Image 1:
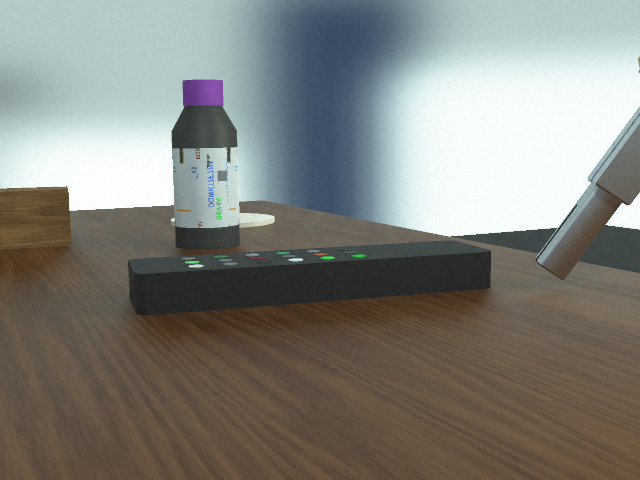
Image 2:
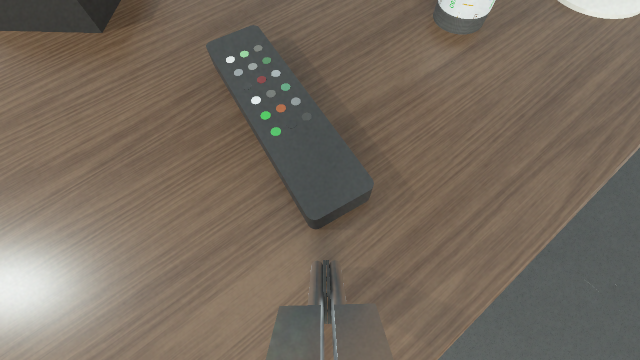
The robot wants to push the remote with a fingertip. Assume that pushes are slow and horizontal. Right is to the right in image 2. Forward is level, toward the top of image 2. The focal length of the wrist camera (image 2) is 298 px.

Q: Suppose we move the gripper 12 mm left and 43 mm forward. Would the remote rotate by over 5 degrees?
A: No

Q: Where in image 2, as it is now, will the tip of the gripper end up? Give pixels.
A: [307, 203]

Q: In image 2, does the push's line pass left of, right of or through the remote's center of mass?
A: Through it

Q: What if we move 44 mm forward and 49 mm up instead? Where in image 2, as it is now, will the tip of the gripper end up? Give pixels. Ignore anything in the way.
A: [323, 163]
